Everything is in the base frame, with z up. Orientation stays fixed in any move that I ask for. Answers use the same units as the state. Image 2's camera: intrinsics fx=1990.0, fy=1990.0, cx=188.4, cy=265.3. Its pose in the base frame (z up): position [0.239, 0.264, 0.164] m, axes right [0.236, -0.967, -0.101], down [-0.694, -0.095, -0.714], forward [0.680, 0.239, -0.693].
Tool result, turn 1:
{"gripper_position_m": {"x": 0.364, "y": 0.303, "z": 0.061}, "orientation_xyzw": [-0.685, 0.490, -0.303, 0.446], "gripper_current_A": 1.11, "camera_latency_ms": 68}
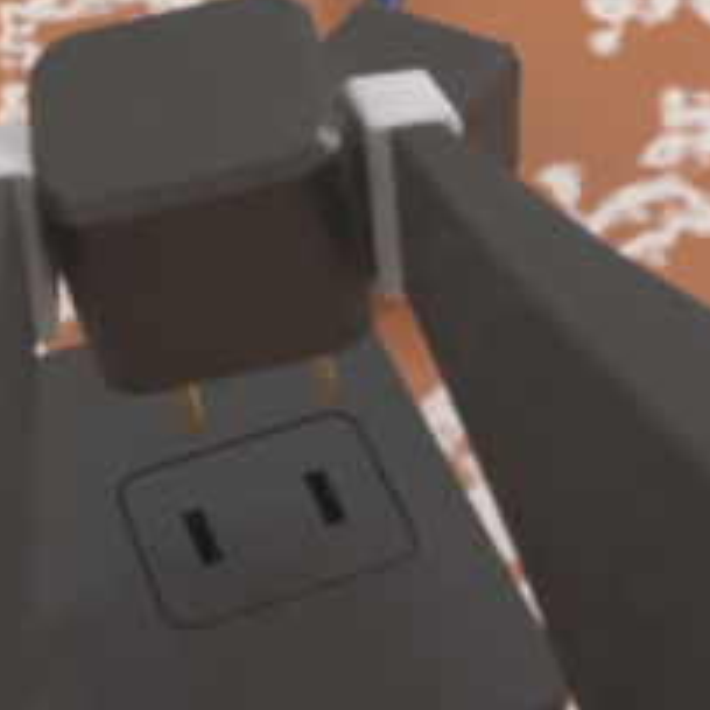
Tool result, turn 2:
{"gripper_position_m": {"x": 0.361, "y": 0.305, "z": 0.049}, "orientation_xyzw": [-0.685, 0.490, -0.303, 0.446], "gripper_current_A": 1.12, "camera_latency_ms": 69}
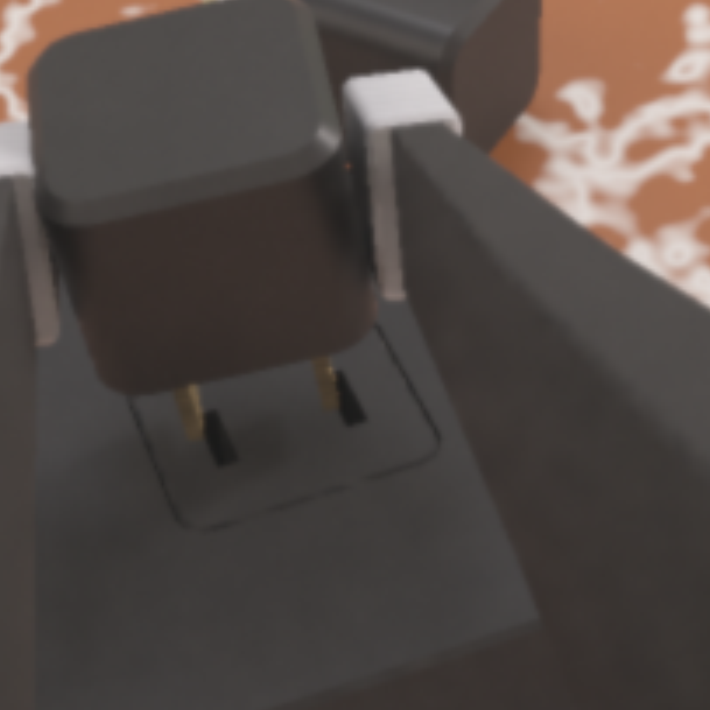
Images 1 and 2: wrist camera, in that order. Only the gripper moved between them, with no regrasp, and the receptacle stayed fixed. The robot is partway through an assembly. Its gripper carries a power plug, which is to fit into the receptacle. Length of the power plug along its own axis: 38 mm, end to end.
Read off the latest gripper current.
1.12 A
